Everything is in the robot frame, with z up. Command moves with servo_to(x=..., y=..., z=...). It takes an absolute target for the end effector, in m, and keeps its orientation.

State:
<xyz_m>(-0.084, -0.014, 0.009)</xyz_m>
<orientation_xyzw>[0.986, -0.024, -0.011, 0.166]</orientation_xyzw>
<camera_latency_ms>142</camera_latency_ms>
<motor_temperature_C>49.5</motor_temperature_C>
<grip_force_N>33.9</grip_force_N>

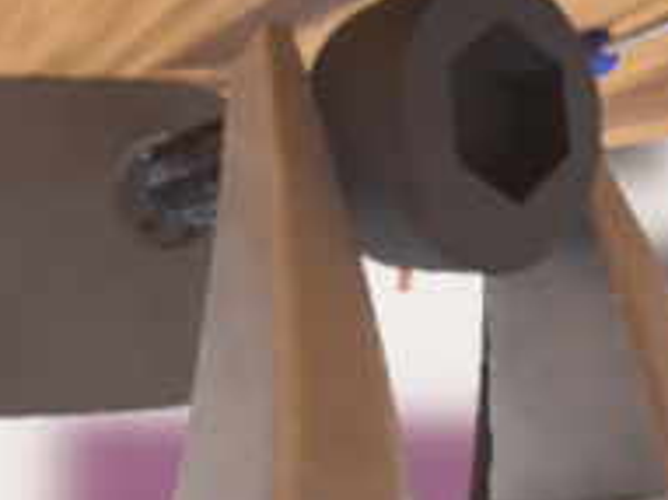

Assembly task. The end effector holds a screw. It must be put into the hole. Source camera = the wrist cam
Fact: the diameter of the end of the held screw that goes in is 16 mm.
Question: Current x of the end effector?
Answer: -0.084
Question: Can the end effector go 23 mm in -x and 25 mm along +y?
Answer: servo_to(x=-0.107, y=0.011, z=0.009)
